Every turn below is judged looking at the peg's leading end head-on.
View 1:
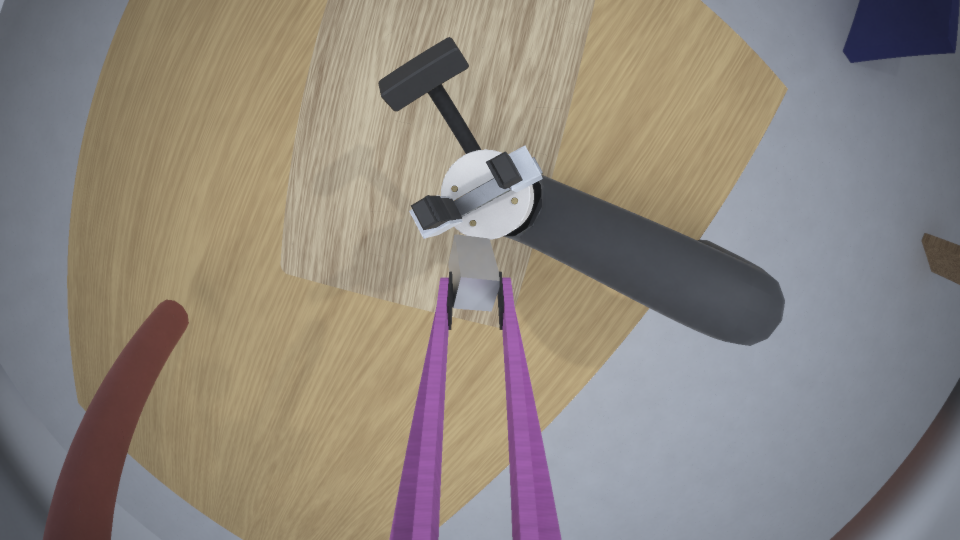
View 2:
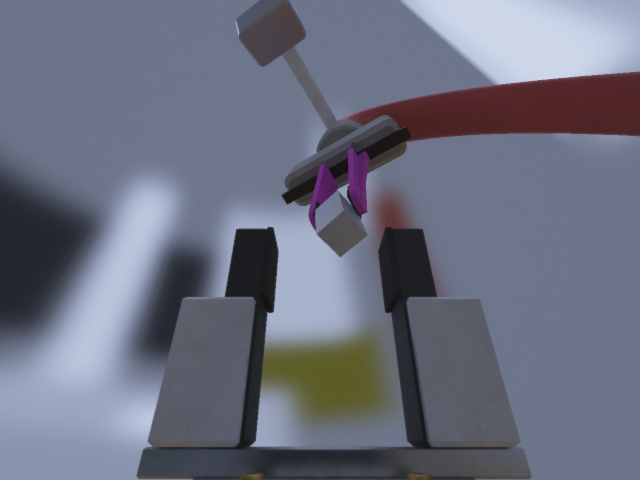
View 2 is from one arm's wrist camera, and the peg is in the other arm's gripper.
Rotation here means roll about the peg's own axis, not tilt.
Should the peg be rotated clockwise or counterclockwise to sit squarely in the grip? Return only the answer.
Clockwise

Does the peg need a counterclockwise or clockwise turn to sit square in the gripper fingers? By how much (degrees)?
Clockwise, 12.5°
